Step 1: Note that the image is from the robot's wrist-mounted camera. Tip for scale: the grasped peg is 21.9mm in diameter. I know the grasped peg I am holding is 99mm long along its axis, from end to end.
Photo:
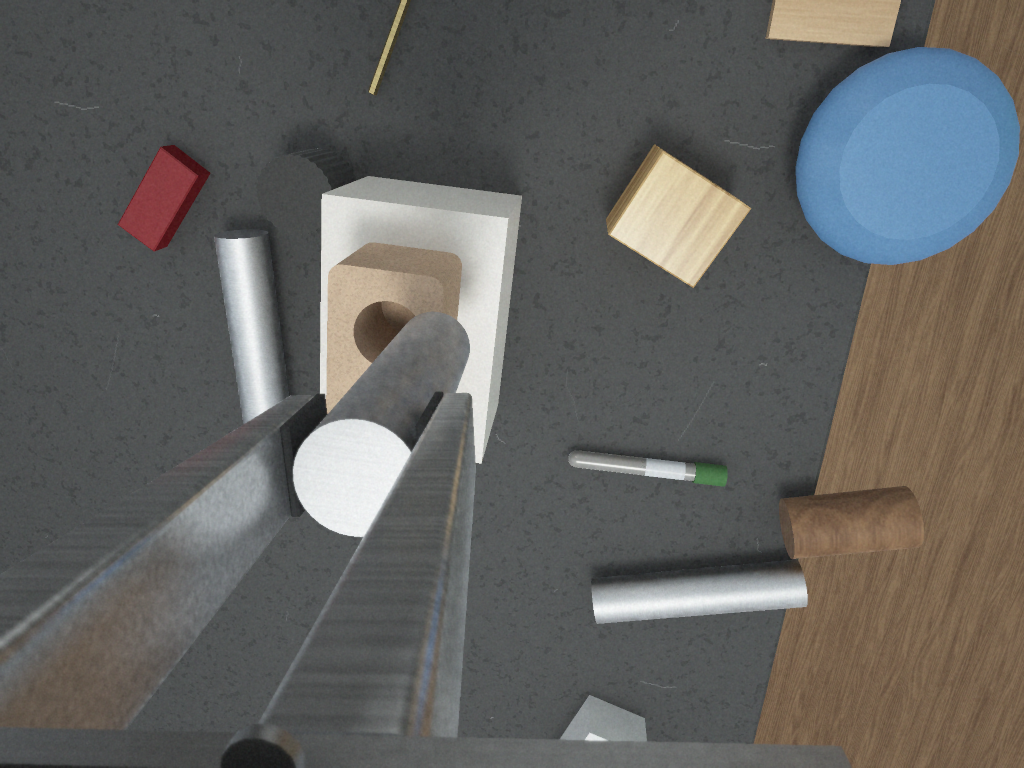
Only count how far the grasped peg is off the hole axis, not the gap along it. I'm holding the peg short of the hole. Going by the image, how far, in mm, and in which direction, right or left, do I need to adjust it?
16.4 mm, left
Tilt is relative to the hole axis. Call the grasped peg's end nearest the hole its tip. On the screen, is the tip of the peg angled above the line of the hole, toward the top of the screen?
No
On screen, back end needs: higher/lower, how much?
Lower, 6°
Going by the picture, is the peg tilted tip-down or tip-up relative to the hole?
tip-down
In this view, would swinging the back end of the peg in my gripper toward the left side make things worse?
No
